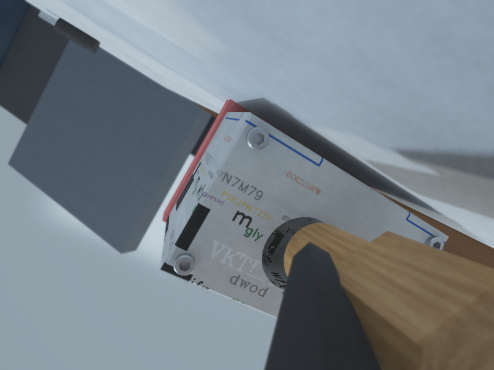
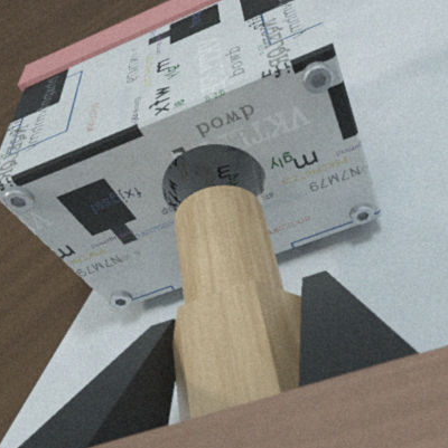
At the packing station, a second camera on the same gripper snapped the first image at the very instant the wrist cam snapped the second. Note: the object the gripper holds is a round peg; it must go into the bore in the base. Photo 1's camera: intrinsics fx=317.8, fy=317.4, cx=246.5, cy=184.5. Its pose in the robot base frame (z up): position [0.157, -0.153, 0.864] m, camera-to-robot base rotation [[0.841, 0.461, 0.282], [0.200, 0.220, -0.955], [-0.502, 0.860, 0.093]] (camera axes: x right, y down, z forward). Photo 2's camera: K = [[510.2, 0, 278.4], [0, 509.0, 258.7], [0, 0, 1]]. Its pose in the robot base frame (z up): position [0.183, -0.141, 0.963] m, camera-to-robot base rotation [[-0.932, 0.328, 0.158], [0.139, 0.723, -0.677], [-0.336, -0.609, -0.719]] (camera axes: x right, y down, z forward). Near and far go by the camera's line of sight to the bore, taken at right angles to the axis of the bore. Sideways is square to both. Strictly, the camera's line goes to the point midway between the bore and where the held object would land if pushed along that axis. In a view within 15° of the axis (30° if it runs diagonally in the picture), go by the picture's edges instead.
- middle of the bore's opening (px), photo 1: (300, 255)
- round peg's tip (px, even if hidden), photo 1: (314, 255)
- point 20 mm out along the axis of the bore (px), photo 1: (327, 286)
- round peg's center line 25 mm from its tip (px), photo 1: (359, 287)
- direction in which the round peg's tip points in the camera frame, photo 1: [-0.23, -0.09, 0.97]
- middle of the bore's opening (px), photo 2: (215, 188)
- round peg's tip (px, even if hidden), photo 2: (218, 212)
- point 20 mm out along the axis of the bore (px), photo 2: (220, 242)
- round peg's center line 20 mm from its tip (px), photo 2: (230, 274)
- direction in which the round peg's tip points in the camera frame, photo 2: [-0.21, -0.78, 0.59]
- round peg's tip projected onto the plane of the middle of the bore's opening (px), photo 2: (216, 198)
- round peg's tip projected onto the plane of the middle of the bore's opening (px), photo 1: (308, 248)
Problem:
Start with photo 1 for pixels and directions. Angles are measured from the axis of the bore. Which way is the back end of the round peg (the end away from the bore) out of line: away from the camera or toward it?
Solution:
Toward it
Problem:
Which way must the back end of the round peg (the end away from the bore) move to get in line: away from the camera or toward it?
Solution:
Away from the camera
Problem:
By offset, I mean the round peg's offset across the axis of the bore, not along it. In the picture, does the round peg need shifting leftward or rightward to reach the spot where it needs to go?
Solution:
It needs shifting leftward.
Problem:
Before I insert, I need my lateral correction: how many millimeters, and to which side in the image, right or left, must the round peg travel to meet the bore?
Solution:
3.3 mm, left
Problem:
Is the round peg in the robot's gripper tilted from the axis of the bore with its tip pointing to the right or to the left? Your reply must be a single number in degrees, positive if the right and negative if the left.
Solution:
-6
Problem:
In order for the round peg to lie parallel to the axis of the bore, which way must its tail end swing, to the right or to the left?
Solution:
left
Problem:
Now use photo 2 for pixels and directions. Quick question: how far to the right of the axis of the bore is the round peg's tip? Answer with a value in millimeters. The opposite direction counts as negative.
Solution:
+0.1
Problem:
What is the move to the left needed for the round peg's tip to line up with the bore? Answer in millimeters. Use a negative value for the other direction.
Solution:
+0.1
